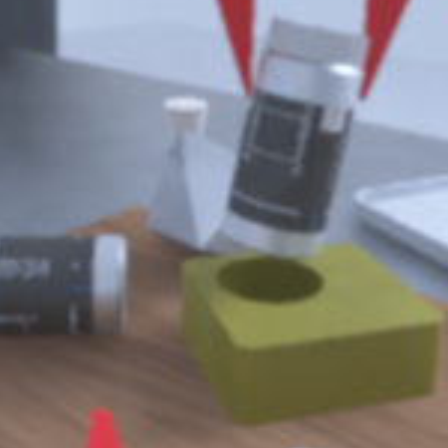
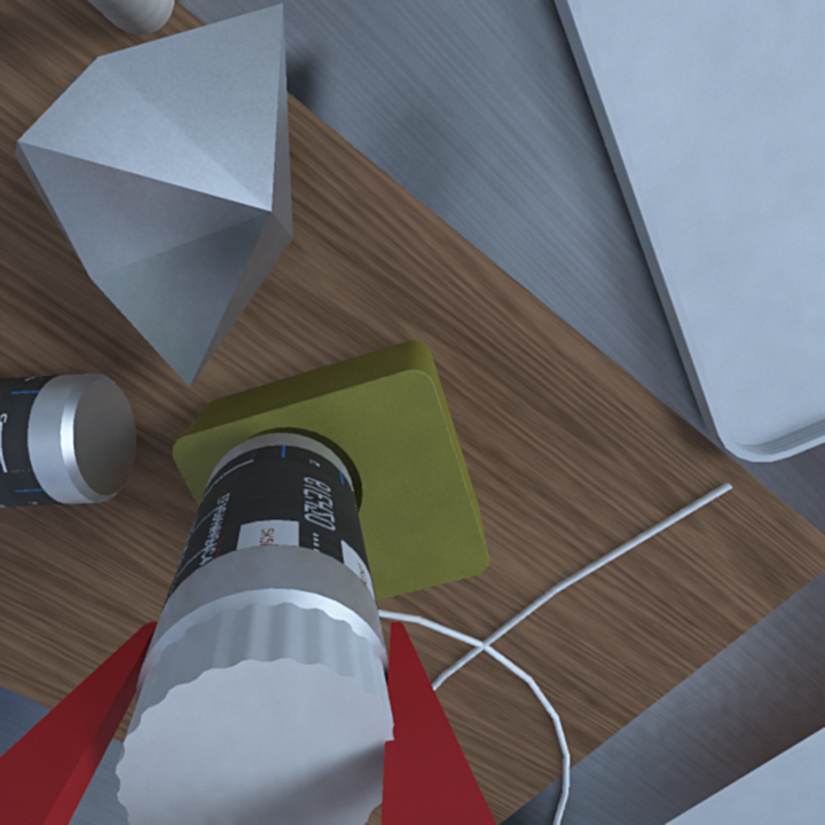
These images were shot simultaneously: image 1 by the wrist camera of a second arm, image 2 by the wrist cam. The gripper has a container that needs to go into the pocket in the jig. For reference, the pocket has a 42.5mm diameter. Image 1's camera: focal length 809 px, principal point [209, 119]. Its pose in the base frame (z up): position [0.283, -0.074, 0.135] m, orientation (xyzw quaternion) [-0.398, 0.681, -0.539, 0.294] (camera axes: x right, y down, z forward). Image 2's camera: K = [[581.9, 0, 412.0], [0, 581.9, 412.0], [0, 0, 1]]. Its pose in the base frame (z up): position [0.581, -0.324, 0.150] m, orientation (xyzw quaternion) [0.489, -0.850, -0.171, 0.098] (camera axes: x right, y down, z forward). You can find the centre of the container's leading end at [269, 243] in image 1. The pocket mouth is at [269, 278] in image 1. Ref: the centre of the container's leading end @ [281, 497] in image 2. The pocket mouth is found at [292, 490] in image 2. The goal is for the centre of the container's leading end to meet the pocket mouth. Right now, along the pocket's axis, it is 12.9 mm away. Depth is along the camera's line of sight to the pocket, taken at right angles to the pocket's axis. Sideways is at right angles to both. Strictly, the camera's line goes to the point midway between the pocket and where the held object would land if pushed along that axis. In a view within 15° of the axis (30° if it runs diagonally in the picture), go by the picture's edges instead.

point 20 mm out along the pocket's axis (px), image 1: [272, 231]
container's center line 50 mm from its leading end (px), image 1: [298, 121]
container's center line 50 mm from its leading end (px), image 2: [274, 607]
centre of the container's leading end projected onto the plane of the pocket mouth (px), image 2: [290, 475]
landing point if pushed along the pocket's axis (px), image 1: [268, 273]
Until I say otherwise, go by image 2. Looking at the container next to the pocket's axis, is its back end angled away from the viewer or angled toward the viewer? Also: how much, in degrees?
toward, 9°
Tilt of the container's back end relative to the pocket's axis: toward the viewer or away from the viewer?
toward
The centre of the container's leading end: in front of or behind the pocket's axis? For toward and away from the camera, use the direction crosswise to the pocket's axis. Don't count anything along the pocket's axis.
in front
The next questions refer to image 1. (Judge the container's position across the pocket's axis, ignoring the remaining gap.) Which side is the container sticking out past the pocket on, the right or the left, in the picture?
left
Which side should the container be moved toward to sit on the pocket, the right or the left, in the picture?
right
